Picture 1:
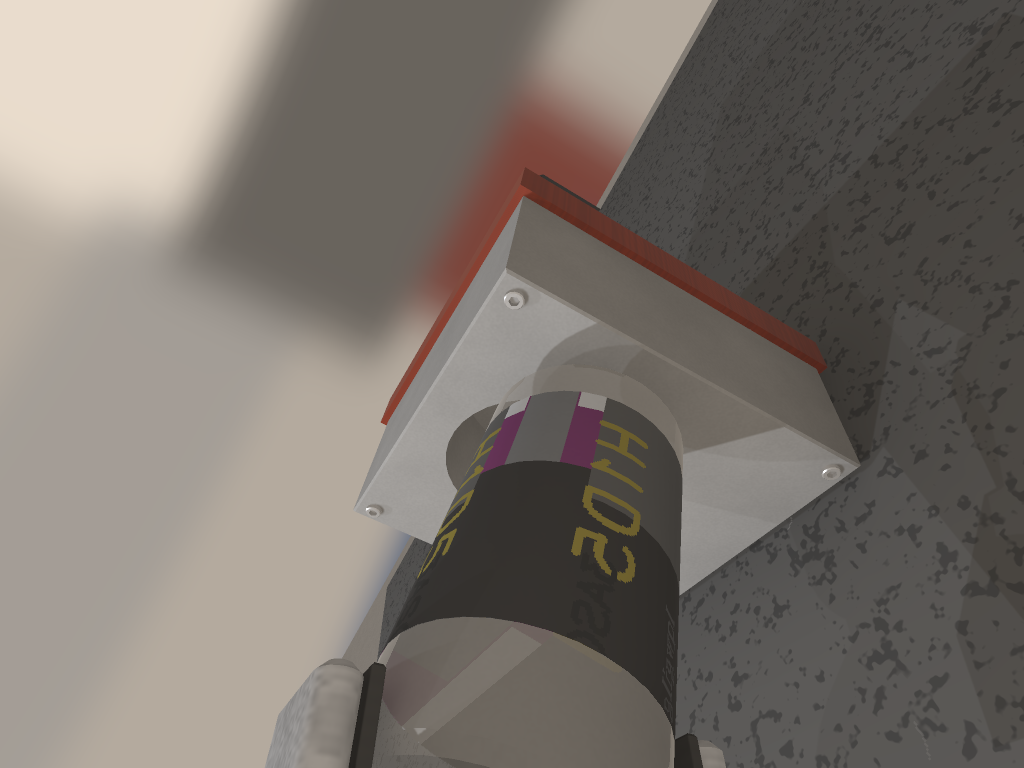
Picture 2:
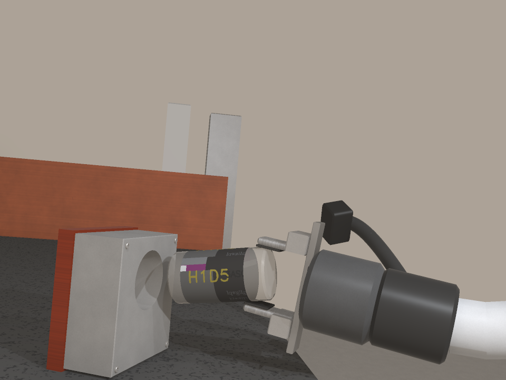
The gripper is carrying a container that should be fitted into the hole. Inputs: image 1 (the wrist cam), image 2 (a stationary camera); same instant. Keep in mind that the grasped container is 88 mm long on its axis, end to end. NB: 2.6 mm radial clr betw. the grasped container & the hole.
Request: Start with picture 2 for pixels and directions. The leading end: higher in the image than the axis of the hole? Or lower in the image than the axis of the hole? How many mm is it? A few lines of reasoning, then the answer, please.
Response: Leading end at [177, 277], hole at [149, 280]
Gap along the axis ≈ 13.4 mm
Pushed straight in, it lands at [163, 275]
Its miss has a component of 6.0 px toward the top of the picture
Scale that way ≈ 1.14 px/mm
Offset = 6.0 / 1.14 = 5.3 mm
So: higher, 5.3 mm
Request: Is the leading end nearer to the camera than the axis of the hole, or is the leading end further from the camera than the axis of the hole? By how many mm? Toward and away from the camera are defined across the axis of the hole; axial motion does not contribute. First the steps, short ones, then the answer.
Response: Picture 2: leading end at [177, 277], hole at [149, 280]
Picture 1: leading end at [585, 442], hole at [534, 469]
Let g be the gap along the axis, d the offset away from picture 2's camera, and s the offset downward in picture 2
s ≈ -5.2 mm
In picture 2 it looks 24.1 mm out along the axis: 0.9 g + 0.44 d = 24.1
In picture 1 it looks -8.0 mm out along the axis: 0.72 g - 0.57 d + 0.41 s = -8.0
Solving: g = 13.4 mm, d = 27.3 mm
So: further, 27.3 mm
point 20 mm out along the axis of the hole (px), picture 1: [528, 524]
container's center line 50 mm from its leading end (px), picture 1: [544, 608]
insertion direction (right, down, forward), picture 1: [0.11, -0.61, 0.78]
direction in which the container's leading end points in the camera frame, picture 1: [0.24, -0.53, 0.82]
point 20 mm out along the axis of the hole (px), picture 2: [170, 282]
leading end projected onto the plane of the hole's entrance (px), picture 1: [586, 407]
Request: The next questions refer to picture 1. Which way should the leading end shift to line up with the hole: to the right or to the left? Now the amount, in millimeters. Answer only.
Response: left, 12.9 mm
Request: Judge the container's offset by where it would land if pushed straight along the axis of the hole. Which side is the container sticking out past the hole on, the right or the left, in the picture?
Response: right
